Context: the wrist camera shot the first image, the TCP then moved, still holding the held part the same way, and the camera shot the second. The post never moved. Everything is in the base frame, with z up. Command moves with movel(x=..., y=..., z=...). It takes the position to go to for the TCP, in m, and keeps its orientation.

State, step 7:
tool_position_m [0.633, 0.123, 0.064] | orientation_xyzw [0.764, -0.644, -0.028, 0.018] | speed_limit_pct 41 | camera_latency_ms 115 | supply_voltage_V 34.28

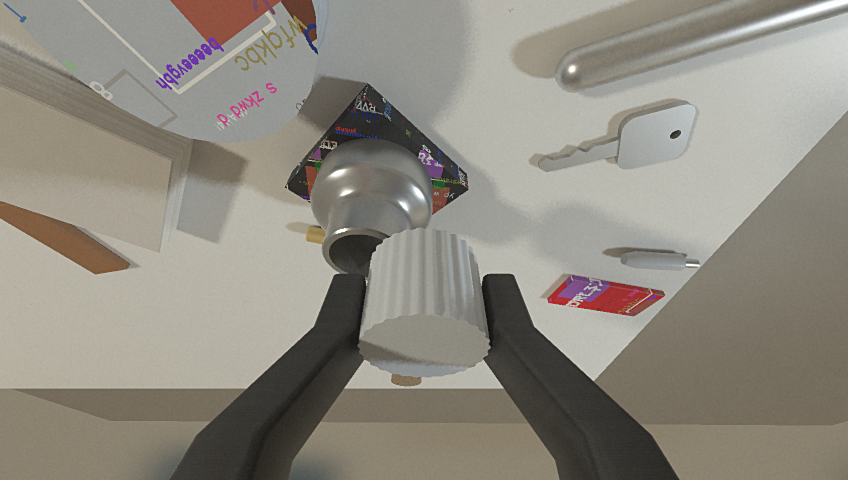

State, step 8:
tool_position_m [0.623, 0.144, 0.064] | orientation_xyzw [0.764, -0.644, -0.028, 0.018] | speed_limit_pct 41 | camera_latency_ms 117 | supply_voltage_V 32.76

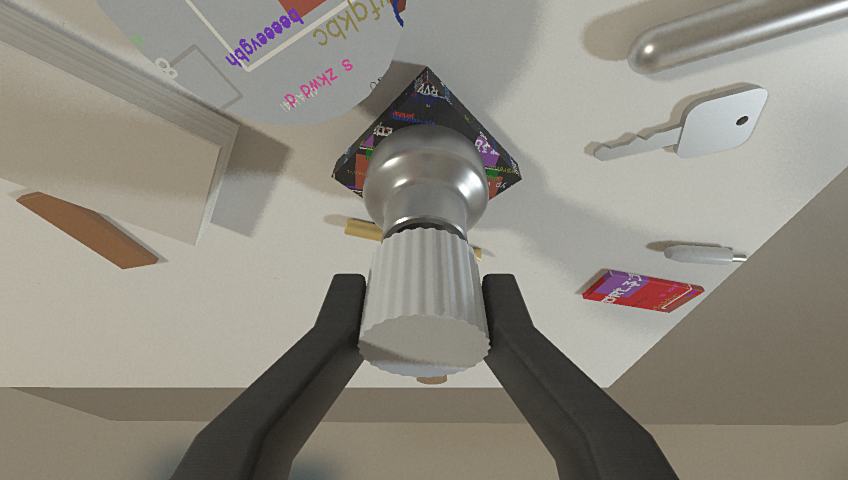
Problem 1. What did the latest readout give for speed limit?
41%
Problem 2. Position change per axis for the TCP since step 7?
[-0.010, 0.021, 0.000]
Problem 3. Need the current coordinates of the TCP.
[0.623, 0.144, 0.064]
